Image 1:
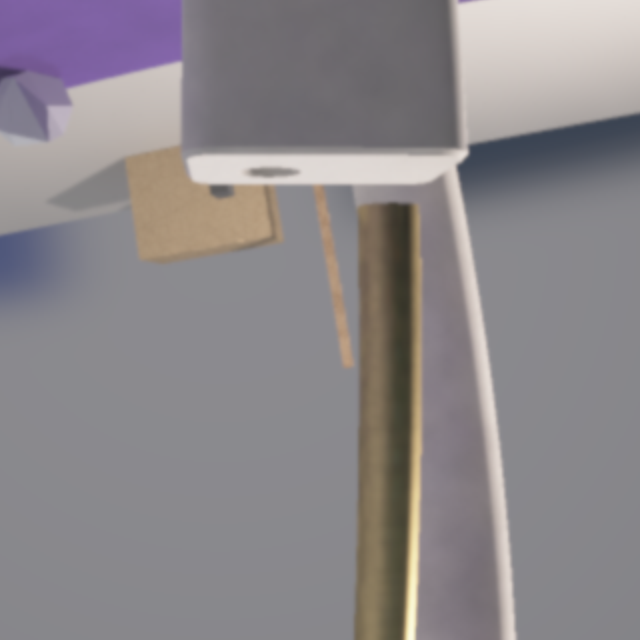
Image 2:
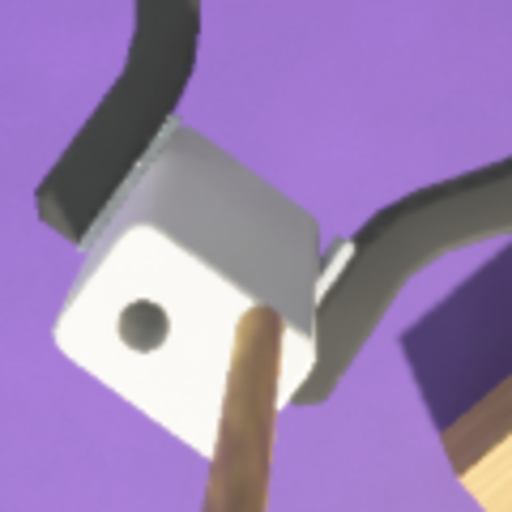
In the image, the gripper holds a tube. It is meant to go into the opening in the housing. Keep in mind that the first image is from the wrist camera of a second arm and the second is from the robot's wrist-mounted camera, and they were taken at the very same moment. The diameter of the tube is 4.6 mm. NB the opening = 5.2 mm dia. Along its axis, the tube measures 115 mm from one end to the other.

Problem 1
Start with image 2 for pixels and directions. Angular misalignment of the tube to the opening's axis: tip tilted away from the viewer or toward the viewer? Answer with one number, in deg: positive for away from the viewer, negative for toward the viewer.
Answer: 0.0
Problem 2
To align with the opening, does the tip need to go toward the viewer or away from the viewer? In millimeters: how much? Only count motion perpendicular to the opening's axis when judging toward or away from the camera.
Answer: away, 3.5 mm
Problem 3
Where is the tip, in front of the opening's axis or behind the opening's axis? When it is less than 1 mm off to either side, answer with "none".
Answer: in front
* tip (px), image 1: (388, 206)
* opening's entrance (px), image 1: (269, 172)
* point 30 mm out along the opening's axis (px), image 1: (269, 537)
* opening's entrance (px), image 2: (143, 326)
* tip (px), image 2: (260, 329)
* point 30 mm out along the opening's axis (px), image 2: (101, 450)
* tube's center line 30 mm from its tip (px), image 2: (241, 457)
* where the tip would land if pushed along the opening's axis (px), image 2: (261, 316)
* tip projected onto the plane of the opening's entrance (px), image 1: (386, 156)
